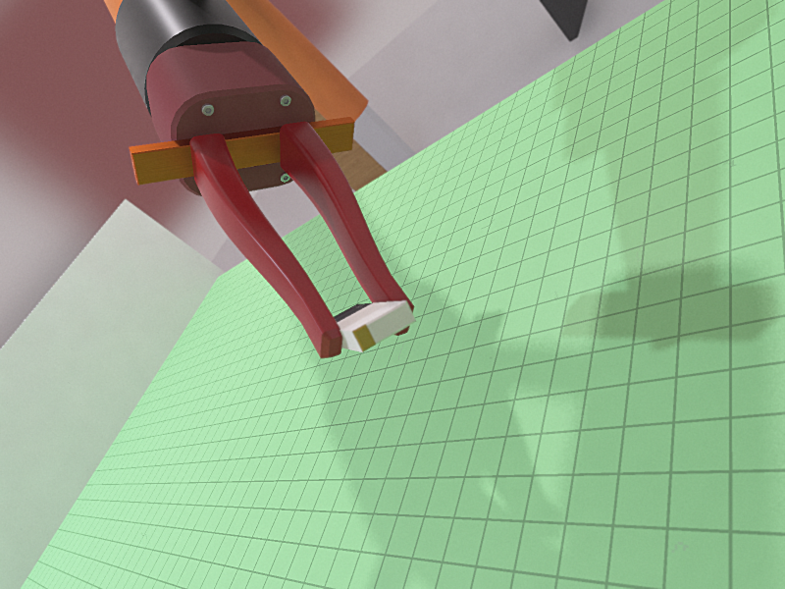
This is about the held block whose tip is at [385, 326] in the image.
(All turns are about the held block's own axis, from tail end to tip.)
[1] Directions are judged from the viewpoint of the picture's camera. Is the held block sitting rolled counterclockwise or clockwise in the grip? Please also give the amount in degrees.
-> Counterclockwise, 12°
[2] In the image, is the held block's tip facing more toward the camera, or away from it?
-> Toward
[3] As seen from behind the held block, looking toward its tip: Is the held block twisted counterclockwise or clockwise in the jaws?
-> Clockwise
